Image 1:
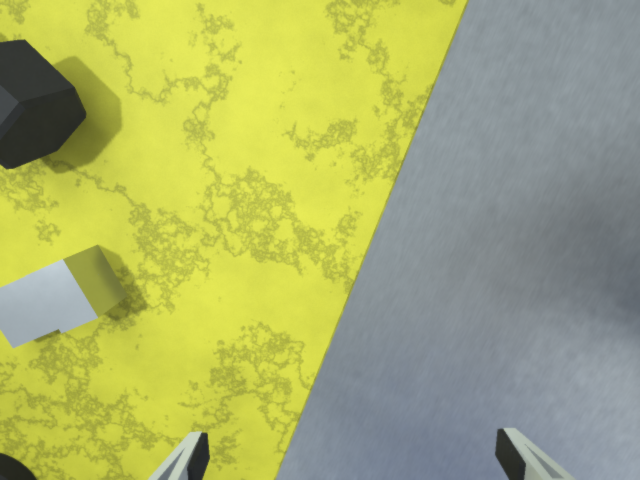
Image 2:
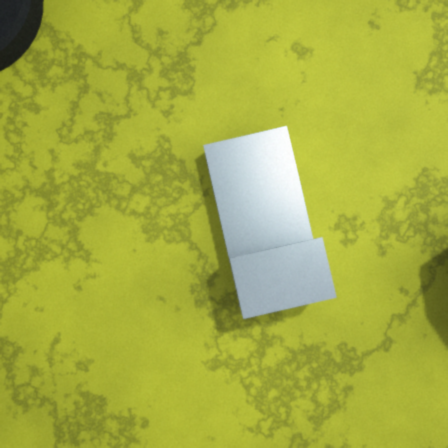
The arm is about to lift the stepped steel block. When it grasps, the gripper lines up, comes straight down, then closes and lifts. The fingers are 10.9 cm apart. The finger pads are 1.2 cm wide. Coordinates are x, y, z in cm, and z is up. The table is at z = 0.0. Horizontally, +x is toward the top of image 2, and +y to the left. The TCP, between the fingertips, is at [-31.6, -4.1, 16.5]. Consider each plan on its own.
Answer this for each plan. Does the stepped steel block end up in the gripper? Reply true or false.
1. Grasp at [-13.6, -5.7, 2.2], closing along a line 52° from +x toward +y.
false
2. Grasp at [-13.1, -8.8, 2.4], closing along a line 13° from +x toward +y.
true
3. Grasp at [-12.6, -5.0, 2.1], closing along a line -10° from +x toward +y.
false
